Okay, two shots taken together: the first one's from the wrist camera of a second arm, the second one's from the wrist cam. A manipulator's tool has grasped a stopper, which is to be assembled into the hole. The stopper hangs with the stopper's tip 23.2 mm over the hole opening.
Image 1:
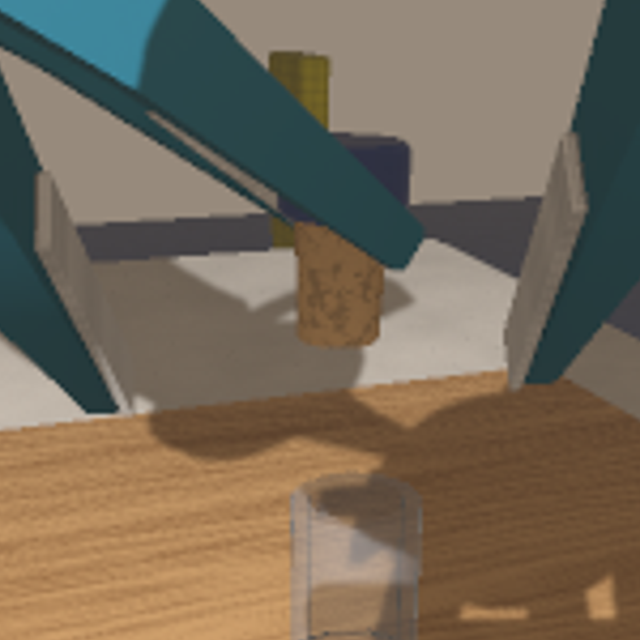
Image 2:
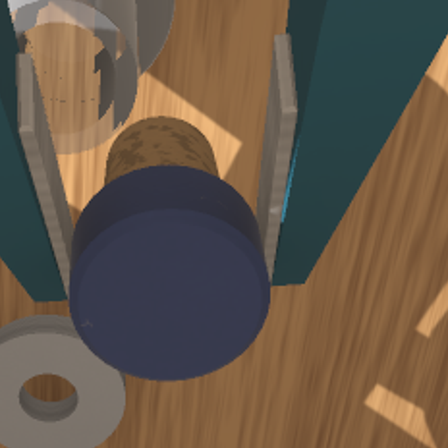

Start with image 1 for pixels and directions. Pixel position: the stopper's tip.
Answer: [337, 337]
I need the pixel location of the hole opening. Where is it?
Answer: [356, 498]
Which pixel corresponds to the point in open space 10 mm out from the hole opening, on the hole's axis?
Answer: [357, 441]
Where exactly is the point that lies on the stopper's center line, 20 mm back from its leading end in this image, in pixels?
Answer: [342, 212]
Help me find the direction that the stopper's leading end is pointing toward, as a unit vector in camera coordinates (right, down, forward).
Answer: [-0.03, 0.90, 0.44]
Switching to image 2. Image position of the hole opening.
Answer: [59, 80]
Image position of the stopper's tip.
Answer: [160, 168]
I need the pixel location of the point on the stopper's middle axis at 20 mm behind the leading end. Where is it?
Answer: [166, 251]
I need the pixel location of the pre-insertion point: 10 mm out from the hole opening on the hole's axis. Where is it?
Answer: [55, 107]
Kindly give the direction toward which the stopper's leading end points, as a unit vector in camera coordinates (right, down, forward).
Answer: [-0.03, -0.63, 0.77]
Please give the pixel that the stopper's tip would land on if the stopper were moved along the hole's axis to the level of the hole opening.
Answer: [156, 98]
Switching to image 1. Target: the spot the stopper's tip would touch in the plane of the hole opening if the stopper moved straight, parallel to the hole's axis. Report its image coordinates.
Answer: [336, 466]
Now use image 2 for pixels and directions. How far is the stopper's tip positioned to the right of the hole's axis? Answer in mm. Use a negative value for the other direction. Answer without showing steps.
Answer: +13.5
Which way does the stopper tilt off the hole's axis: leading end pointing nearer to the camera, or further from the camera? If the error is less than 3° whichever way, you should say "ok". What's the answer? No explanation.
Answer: ok
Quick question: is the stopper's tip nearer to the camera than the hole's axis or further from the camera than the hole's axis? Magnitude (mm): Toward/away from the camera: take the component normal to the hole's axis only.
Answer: Further, 1.9 mm
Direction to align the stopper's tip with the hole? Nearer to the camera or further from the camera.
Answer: Nearer
